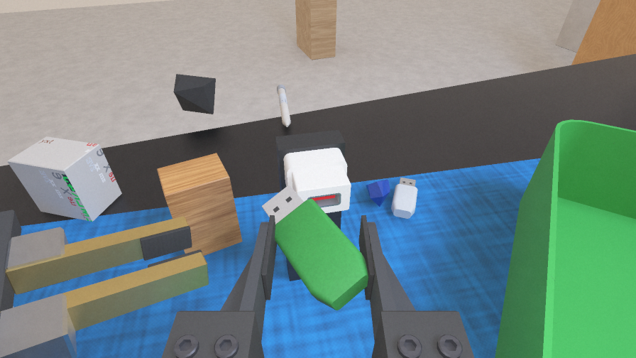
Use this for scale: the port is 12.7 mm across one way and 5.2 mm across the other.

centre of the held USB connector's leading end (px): (278, 198)
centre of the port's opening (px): (324, 201)
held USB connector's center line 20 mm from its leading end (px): (306, 234)
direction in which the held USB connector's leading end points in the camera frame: [-0.52, -0.52, 0.68]
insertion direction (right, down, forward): [-0.21, -0.61, 0.77]
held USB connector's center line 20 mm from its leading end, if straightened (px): (285, 241)
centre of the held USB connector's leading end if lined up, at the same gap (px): (330, 221)
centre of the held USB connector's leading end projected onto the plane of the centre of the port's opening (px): (274, 178)
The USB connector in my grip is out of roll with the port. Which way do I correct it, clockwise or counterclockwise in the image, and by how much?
Clockwise, by 24°.
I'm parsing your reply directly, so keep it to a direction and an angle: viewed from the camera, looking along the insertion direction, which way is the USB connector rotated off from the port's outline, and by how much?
counterclockwise 24°
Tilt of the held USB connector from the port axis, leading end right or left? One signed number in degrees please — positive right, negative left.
-19
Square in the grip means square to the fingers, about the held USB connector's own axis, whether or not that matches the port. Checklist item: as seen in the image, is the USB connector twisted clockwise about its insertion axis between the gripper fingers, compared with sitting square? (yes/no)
No
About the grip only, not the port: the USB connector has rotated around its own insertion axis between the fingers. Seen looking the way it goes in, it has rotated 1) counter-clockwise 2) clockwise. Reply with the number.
1
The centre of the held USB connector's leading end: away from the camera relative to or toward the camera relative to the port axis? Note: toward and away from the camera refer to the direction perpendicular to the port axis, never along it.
toward
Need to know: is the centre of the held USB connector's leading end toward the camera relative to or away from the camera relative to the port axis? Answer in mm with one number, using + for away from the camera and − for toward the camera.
-18.1
